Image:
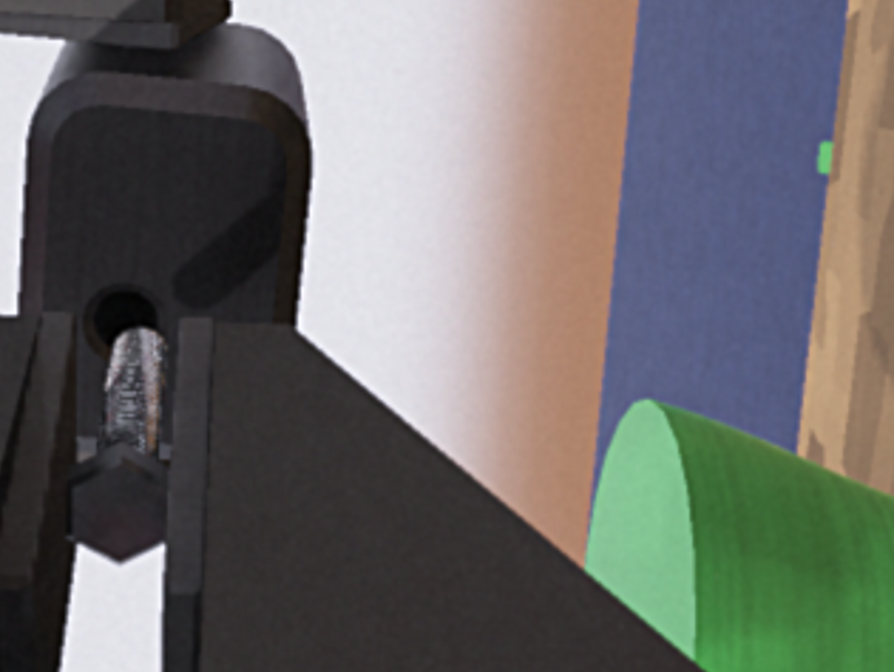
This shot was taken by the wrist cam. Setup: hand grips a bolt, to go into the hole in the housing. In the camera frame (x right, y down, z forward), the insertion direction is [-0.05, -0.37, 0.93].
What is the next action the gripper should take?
Shift the bolt 1 mm left. Then slide it straight in.
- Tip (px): (140, 352)
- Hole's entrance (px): (125, 324)
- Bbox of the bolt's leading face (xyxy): [114, 327, 167, 377]
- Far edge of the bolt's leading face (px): (137, 377)
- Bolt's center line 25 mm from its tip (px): (123, 483)
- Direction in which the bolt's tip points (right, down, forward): [-0.05, -0.37, 0.93]
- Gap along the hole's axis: 5 mm
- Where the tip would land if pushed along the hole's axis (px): (143, 330)
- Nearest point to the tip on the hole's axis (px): (122, 346)
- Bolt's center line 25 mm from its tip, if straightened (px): (123, 483)
